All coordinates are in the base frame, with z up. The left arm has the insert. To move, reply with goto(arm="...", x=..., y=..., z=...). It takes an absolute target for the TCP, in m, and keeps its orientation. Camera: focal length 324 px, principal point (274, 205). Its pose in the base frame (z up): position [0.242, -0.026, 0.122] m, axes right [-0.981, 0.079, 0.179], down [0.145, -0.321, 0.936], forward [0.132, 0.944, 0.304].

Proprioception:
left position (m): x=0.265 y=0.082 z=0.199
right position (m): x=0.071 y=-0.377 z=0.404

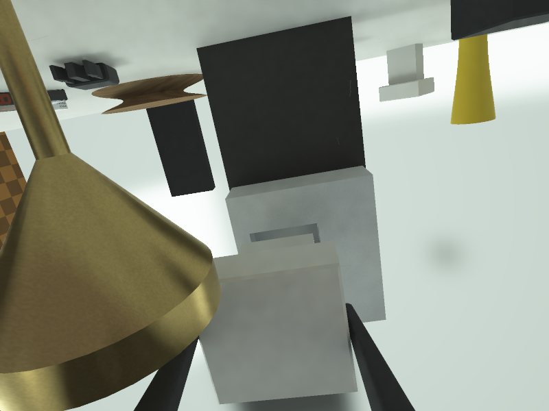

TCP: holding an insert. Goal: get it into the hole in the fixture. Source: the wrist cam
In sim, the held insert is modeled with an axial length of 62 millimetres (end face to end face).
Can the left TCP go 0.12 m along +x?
goto(arm="left", x=0.385, y=0.082, z=0.199)
